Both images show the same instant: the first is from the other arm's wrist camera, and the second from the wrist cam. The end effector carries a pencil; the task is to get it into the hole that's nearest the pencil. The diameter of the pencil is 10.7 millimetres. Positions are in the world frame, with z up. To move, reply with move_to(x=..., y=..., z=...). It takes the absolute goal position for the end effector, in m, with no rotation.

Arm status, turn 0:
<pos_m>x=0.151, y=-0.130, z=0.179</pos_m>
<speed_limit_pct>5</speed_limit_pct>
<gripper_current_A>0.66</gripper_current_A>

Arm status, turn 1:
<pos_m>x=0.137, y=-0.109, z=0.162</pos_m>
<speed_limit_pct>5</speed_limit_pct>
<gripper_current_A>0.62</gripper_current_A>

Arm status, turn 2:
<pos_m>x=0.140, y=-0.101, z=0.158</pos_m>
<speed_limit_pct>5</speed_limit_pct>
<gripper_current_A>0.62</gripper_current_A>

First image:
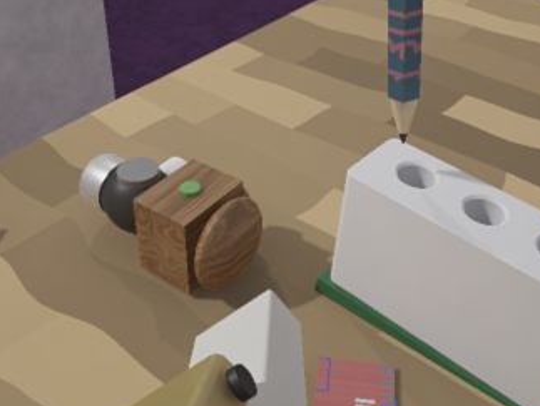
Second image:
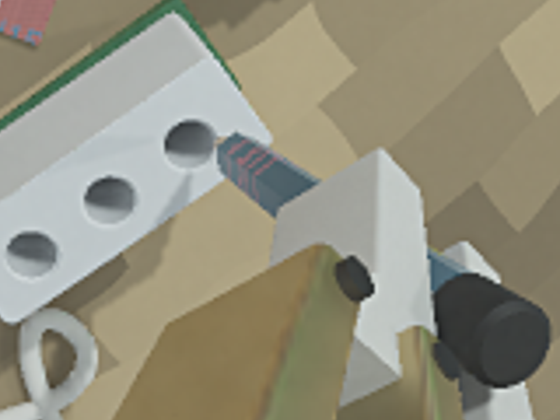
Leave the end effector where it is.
move_to(x=0.140, y=-0.101, z=0.158)
